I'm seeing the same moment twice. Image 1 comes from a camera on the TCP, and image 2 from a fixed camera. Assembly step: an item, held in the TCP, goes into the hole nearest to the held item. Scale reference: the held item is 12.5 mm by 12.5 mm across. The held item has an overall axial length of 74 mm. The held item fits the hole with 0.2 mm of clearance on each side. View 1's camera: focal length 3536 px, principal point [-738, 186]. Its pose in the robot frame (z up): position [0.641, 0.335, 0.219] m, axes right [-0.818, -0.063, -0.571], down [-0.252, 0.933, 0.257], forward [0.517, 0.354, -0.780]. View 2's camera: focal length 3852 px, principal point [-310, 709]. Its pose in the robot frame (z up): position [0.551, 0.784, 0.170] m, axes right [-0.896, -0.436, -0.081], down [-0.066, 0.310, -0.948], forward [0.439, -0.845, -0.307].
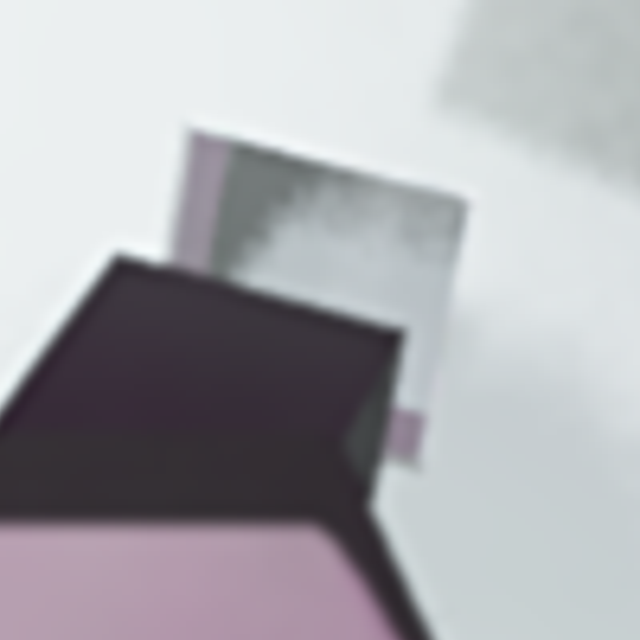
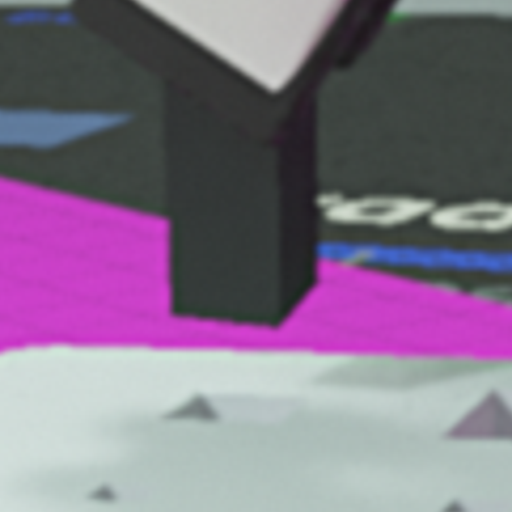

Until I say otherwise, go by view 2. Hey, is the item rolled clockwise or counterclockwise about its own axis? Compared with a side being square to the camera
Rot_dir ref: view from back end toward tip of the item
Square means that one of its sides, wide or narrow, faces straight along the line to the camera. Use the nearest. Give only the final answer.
clockwise
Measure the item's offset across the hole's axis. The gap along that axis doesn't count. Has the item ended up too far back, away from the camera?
No
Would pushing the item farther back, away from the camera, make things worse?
No
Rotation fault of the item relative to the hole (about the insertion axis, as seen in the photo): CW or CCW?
CW
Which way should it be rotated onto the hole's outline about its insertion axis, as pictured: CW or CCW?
CCW
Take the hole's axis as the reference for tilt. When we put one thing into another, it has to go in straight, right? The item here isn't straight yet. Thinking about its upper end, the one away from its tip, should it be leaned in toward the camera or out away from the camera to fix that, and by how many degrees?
Out away from the camera, 11 degrees.
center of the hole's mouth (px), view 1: [302, 295]
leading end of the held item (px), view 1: [240, 409]
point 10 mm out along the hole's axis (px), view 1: [223, 360]
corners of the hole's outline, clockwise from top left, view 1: [190, 128], [468, 199], [416, 463], [147, 384]
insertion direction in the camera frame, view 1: [0.57, -0.26, 0.78]
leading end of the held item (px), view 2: [244, 302]
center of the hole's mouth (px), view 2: [238, 405]
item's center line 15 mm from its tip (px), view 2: [242, 171]
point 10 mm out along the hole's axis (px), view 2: [234, 315]
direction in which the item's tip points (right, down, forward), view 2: [0.09, 0.87, 0.48]
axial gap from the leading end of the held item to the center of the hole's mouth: 11.7 mm
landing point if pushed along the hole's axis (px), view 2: [248, 408]
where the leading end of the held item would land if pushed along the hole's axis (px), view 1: [332, 330]
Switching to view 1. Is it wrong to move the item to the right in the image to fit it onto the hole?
Yes
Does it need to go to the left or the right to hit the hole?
left
